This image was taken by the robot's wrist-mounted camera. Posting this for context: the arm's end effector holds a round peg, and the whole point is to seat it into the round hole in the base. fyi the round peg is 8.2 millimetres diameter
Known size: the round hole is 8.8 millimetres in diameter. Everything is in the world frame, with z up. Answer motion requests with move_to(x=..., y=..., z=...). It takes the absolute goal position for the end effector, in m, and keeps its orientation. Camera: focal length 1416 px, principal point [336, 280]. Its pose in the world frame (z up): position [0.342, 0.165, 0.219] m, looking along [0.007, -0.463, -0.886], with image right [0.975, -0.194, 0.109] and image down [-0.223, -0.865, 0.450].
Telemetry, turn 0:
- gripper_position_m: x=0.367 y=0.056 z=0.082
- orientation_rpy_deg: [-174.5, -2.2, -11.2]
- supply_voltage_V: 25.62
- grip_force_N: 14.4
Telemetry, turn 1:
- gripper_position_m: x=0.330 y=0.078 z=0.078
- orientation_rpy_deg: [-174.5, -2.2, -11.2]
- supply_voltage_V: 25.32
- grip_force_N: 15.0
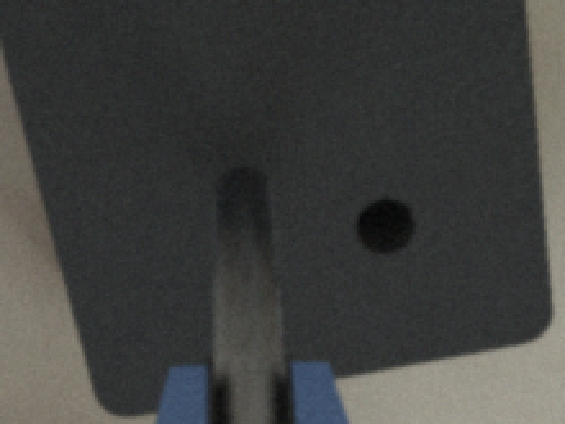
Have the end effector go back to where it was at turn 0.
move_to(x=0.367, y=0.056, z=0.082)
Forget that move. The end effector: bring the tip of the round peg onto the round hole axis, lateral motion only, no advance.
move_to(x=0.349, y=0.066, z=0.078)
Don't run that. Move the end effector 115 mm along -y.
move_to(x=0.330, y=-0.037, z=0.078)
